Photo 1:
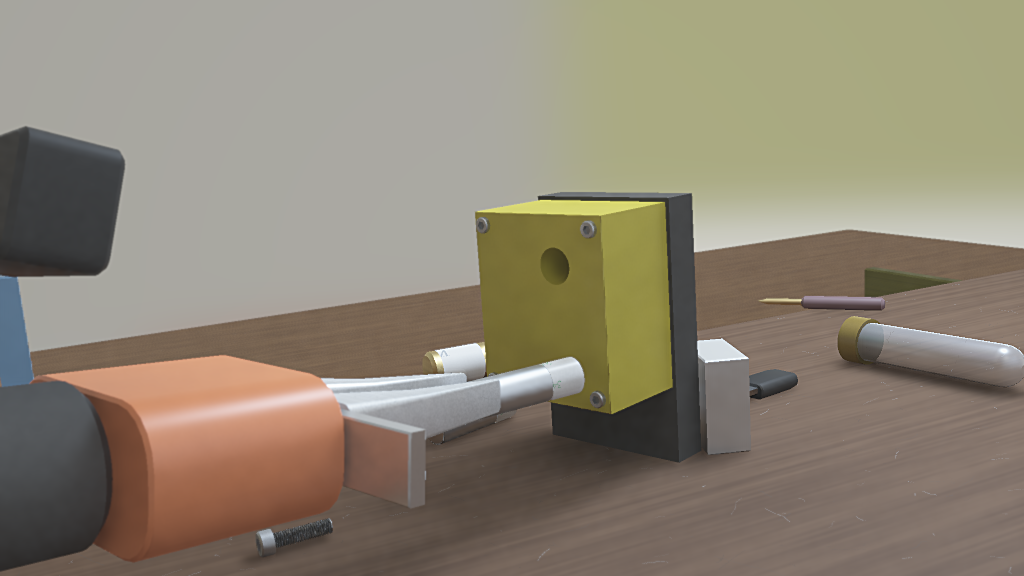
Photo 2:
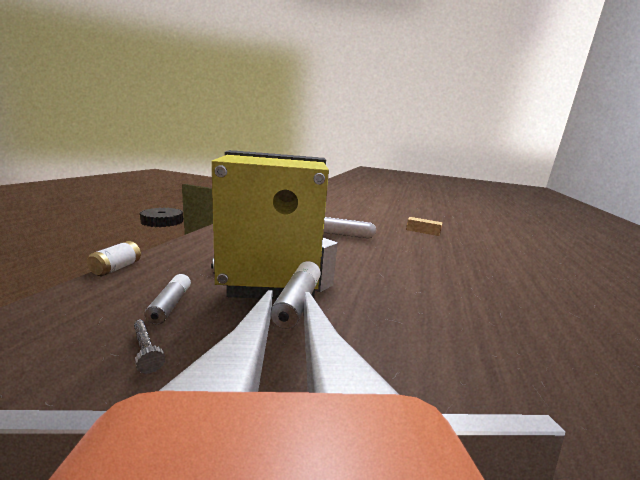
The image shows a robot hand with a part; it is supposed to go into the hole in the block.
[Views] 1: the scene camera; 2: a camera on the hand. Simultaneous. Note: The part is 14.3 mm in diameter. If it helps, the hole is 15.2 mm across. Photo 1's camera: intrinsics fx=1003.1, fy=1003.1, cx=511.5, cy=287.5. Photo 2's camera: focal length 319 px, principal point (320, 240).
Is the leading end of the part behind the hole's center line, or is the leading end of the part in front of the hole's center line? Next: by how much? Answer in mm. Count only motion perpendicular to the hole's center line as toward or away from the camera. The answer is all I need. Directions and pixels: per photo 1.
in front, 3.1 mm
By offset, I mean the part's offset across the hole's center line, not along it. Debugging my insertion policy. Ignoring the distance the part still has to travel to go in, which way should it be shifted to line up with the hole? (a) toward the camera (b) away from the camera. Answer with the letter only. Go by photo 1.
b
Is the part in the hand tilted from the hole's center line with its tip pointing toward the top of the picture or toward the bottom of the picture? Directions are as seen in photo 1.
down
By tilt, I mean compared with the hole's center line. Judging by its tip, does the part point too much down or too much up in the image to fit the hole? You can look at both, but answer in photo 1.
down
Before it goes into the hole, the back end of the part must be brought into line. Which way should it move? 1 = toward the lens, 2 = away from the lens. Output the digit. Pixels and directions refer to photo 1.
1
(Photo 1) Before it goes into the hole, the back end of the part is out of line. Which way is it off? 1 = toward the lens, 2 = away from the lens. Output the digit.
2
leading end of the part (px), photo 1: (574, 374)
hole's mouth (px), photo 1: (554, 266)
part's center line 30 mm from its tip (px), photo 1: (508, 391)
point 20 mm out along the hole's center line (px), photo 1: (521, 274)
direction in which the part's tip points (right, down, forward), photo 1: [0.84, -0.16, 0.51]
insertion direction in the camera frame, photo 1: [0.67, -0.18, 0.72]
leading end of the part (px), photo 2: (309, 272)
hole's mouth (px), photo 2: (285, 202)
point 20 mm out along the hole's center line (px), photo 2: (284, 210)
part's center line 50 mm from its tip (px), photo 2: (284, 316)
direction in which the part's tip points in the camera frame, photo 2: [0.20, -0.32, 0.93]
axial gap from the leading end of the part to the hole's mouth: 11.8 mm
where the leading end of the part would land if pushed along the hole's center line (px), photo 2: (308, 264)
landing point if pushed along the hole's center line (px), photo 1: (592, 367)
